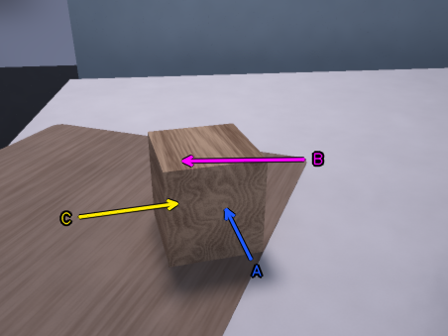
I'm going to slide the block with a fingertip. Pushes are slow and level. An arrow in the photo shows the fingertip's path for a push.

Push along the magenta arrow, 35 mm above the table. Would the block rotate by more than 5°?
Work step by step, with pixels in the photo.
The push goes from (303, 159) to (183, 161).
In the photo, it goes mostly left.
The center of mass is at (203, 190). Projected to the push's height, it's at (203, 178).
The push's line passes above the center of mass.
Pushing left, above the center of mass, turns it counterclockwise.
Answer: Yes.
